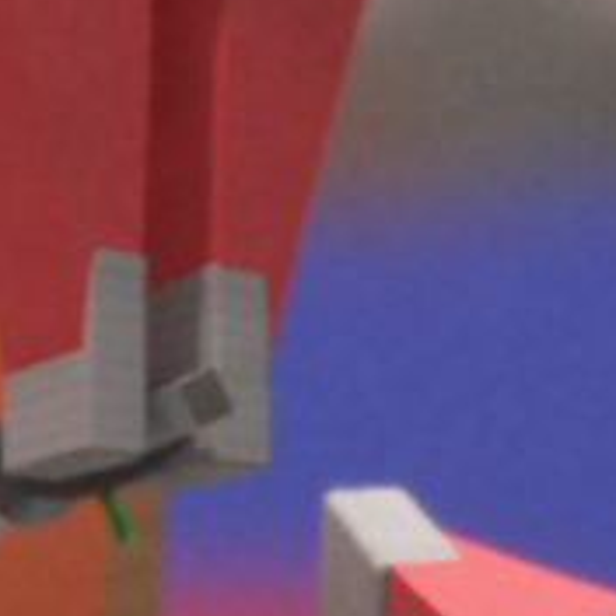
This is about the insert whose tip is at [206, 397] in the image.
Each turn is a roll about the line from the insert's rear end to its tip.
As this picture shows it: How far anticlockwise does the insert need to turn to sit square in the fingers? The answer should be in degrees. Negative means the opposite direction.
-27
